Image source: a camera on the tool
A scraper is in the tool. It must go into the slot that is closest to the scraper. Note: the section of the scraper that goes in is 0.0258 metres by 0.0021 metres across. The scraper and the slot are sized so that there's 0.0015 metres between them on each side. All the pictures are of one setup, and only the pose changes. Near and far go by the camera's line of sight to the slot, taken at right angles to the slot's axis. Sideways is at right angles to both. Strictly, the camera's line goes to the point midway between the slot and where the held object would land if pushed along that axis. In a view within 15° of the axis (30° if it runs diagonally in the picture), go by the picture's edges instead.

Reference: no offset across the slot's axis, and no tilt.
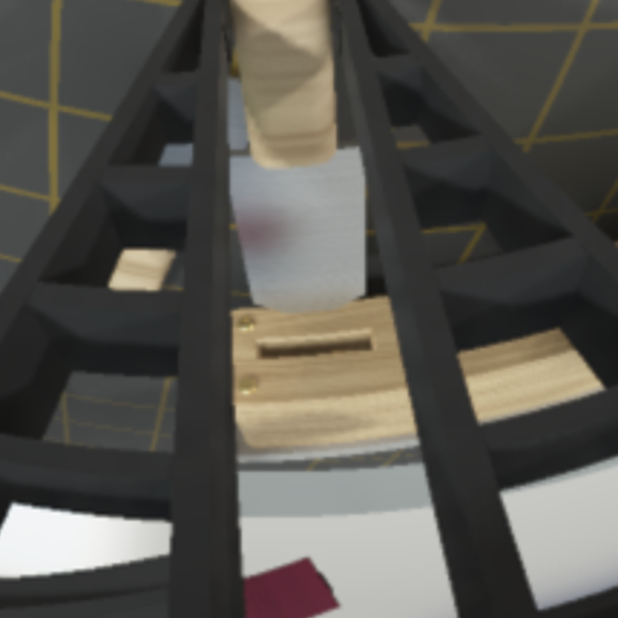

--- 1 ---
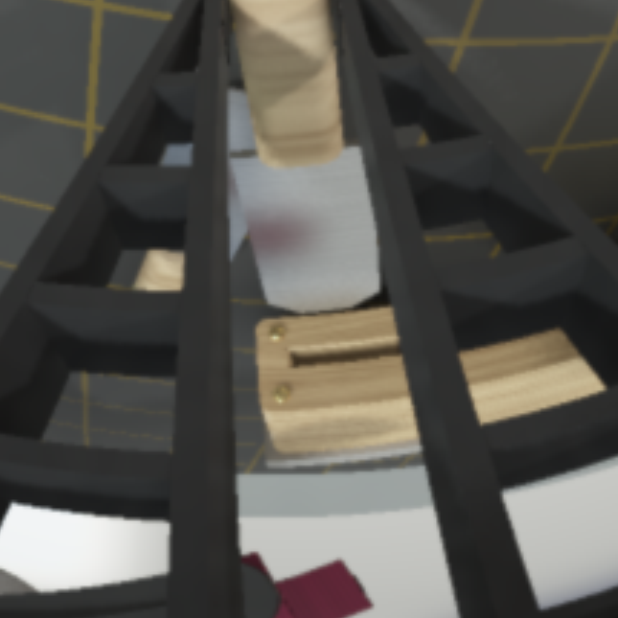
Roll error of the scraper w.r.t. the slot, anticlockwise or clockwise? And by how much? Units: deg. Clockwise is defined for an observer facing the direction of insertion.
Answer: 0 degrees
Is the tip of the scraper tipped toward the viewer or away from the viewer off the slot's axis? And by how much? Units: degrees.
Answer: 0 degrees
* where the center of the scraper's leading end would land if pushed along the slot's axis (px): (329, 352)

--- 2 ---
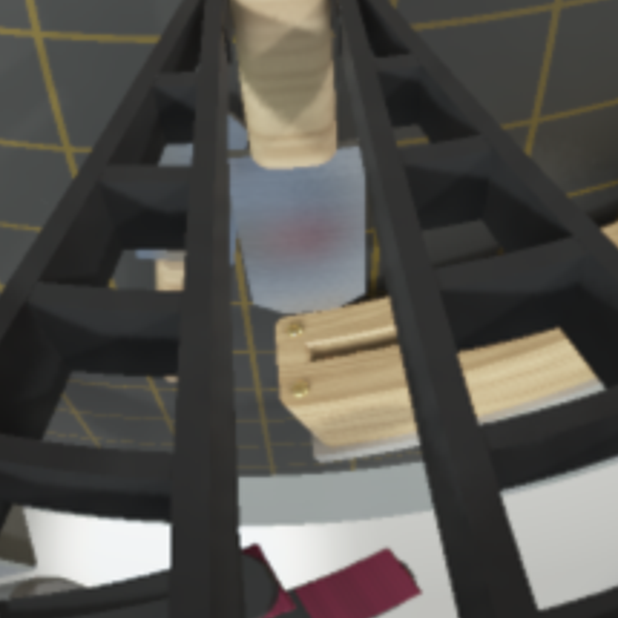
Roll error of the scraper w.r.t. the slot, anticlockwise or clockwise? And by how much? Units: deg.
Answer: anticlockwise, 1 degree
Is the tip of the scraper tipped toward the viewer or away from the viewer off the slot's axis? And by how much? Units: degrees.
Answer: away, 5 degrees
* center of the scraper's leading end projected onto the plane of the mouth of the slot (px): (340, 354)

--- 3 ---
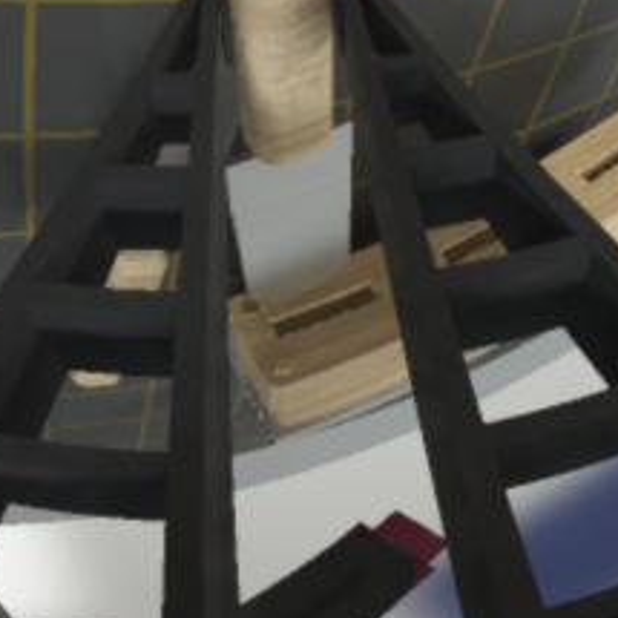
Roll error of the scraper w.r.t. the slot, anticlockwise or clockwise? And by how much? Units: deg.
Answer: anticlockwise, 2 degrees
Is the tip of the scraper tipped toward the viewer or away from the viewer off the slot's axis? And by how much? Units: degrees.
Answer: 0 degrees
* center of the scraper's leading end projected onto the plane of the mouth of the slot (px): (301, 318)

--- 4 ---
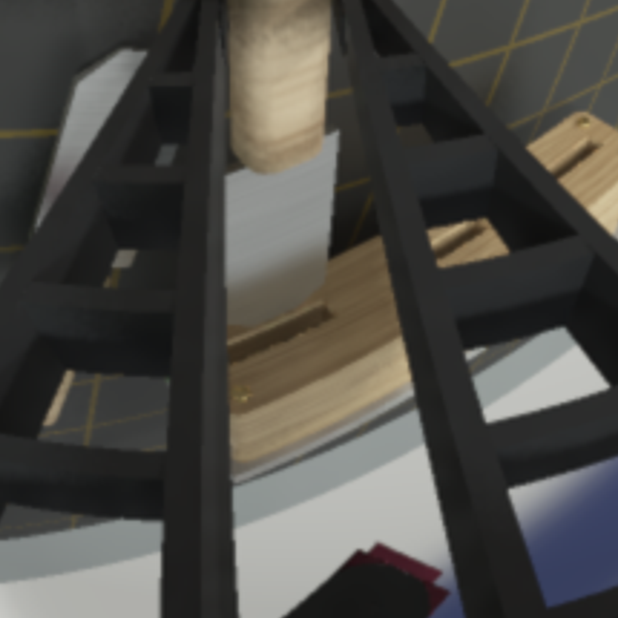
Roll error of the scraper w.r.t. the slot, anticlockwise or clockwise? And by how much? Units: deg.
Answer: 0 degrees
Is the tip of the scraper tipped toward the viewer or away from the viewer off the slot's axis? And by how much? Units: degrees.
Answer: 0 degrees
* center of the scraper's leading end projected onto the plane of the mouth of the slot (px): (275, 330)

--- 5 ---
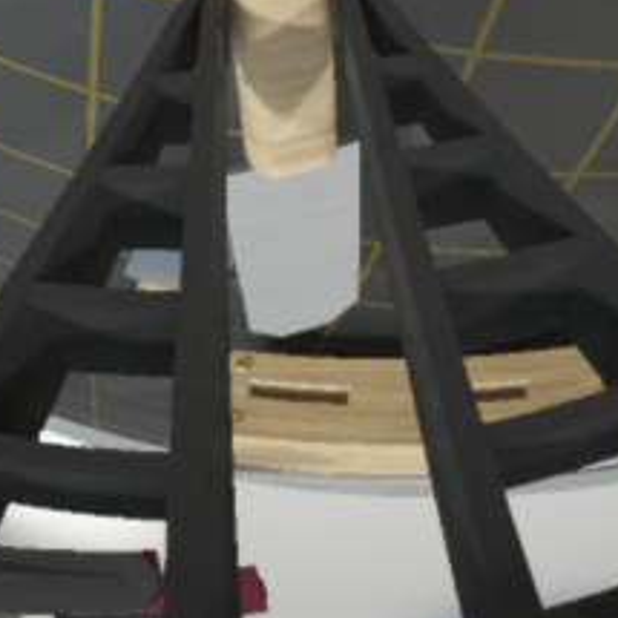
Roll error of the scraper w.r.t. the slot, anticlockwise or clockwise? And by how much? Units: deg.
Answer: anticlockwise, 27 degrees
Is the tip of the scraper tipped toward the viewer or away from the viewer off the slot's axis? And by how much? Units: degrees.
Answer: toward, 5 degrees
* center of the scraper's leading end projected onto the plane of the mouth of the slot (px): (316, 402)

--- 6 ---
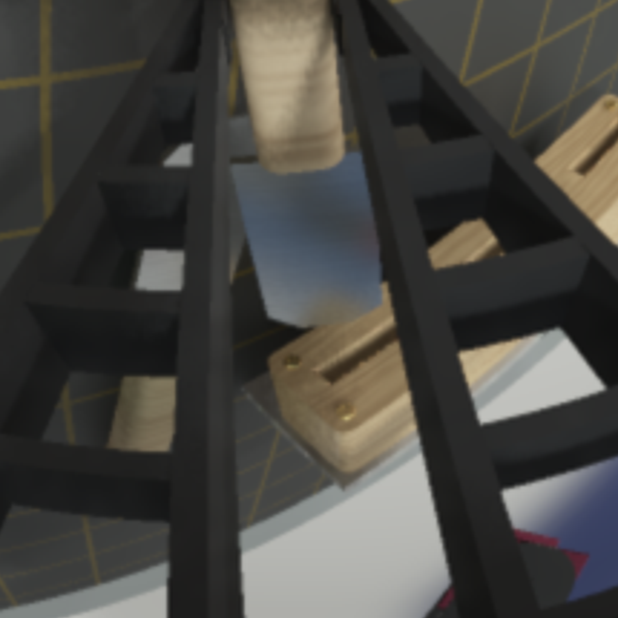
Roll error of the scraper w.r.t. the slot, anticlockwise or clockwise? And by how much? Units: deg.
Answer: clockwise, 33 degrees
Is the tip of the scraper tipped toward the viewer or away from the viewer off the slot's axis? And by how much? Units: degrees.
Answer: toward, 2 degrees
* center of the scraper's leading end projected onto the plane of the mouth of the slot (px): (331, 358)

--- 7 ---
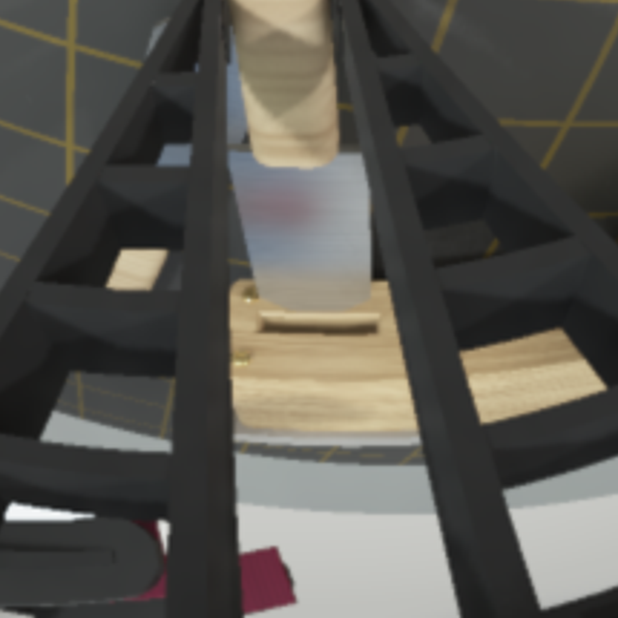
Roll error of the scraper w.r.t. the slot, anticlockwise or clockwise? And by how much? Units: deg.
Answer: 0 degrees
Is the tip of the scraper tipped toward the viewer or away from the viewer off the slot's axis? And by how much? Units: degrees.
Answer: 0 degrees
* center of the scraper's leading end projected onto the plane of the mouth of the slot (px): (318, 324)
